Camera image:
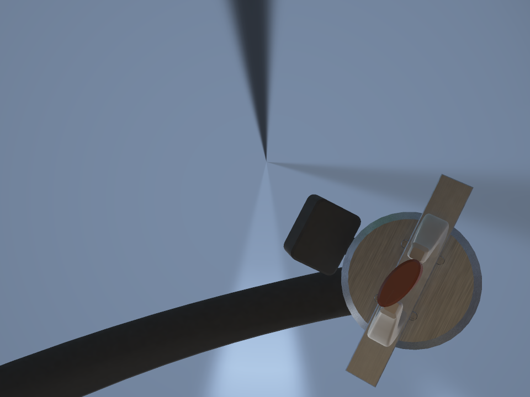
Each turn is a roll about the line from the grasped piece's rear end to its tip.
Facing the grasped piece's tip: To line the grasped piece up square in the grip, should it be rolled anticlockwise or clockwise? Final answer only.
Anticlockwise
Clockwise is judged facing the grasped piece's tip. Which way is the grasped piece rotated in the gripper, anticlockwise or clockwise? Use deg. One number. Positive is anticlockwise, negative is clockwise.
-14.0
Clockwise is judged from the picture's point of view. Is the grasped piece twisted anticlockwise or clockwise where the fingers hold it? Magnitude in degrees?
14.0 degrees clockwise
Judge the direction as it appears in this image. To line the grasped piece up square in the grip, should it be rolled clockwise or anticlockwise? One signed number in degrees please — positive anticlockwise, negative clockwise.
14.0
